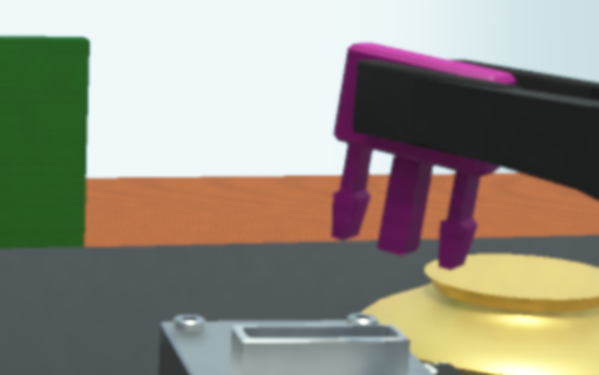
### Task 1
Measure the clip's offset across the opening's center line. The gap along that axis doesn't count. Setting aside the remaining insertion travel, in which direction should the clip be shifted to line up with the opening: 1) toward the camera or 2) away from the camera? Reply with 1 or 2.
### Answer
1
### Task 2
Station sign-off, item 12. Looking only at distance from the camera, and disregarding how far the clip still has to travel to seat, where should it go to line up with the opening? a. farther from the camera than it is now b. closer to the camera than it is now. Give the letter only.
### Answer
b
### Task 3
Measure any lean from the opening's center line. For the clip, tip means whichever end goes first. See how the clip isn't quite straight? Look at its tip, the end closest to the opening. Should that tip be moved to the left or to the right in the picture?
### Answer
Right
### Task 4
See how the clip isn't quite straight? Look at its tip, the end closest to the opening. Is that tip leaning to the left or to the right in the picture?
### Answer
Left
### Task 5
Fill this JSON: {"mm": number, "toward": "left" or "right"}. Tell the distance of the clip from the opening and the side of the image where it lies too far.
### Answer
{"mm": 13.9, "toward": "right"}
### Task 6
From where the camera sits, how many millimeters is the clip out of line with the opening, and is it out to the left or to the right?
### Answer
13.9 mm, to the right
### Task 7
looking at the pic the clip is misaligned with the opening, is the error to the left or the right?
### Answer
to the right
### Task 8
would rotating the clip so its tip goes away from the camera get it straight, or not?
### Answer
no
